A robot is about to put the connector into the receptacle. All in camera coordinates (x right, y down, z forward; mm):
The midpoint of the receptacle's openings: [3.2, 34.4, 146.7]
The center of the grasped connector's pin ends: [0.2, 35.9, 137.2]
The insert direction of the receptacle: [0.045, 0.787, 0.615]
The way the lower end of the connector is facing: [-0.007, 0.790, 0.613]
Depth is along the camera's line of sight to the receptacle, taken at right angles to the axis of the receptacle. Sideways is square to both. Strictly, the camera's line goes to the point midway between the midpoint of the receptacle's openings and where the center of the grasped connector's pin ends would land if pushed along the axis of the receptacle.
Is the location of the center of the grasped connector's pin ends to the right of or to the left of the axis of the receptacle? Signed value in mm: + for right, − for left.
-3.2
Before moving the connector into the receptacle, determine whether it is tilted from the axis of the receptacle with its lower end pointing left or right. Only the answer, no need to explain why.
Left
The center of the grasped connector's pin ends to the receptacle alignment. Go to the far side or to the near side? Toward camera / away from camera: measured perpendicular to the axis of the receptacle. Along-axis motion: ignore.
Far side
